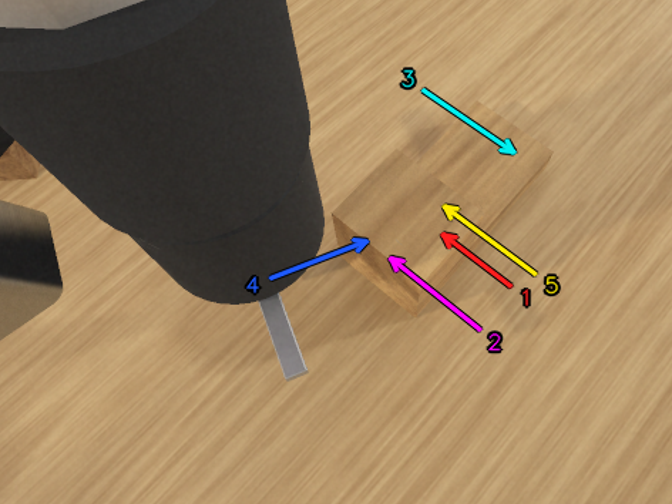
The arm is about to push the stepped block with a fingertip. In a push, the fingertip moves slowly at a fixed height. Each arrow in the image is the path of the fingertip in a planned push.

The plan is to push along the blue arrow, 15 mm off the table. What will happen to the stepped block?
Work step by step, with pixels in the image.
The push goes from (271, 278) to (366, 241).
In the image, it goes mostly right.
The center of mass is at (431, 213). Projected to the push's height, it's at (430, 218).
The push's line passes through the center of mass.
Pushing right, through the center of mass, slides it with almost no turn.
Answer: It slides along with almost no turn.
